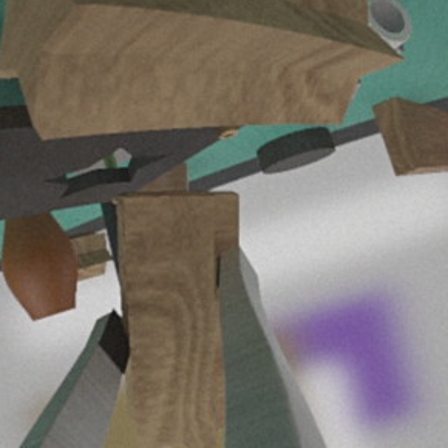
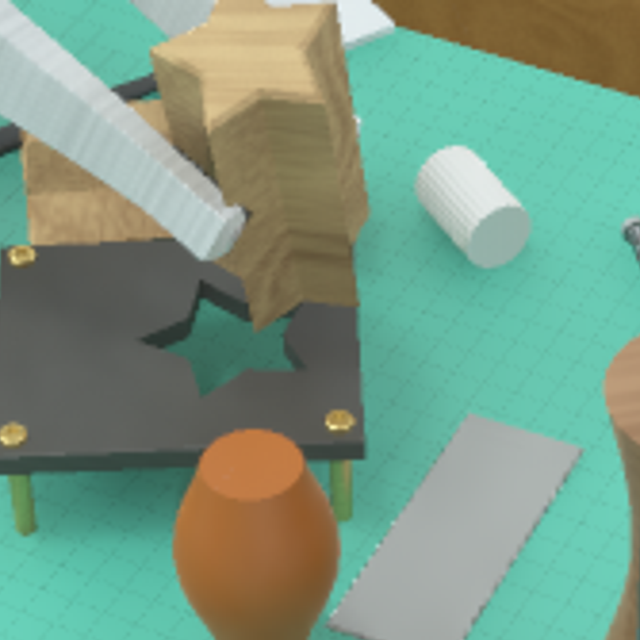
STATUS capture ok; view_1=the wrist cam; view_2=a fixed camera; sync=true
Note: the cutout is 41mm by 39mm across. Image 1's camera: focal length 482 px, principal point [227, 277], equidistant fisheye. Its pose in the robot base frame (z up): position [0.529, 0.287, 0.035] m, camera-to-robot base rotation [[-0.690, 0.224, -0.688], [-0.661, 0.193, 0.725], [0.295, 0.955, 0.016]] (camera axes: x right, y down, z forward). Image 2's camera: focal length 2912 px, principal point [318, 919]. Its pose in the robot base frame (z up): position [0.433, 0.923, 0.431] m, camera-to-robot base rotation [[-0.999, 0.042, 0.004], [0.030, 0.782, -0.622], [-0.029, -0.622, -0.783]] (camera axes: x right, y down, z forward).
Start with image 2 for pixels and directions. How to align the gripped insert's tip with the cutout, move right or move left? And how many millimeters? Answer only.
15.1 mm left
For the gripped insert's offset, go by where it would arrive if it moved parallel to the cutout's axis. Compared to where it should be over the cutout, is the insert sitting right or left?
right
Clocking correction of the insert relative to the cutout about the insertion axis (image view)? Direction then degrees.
CCW 8.6 deg
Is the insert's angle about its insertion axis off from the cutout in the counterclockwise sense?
No.
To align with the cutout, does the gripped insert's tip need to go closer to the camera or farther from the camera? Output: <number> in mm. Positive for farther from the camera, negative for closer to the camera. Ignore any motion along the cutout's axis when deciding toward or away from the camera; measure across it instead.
-10.9
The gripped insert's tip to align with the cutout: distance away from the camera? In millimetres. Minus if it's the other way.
-10.9
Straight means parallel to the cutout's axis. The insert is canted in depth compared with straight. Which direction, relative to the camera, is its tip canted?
Away from the camera
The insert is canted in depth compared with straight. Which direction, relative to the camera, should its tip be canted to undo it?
Toward the camera
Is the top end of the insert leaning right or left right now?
Left
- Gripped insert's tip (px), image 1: [175, 191]
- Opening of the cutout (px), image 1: [105, 173]
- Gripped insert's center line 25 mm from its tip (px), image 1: [176, 272]
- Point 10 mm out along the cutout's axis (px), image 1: [114, 204]
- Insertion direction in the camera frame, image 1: [-0.30, -0.96, -0.02]
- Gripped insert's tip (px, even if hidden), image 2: [292, 261]
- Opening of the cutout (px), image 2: [230, 336]
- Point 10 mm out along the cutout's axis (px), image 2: [227, 301]
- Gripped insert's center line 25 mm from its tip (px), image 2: [279, 199]
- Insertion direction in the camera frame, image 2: [0.03, 0.62, 0.78]
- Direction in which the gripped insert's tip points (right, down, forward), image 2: [0.10, 0.33, 0.94]
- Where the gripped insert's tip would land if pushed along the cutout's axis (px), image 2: [294, 301]
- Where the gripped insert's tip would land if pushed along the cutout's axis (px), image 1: [164, 155]
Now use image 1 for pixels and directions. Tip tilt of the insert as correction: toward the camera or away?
As correction, the tip should be tilted 12.5° away from the camera.
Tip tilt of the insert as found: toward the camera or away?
As found, the tip is tilted 12.5° toward the camera.
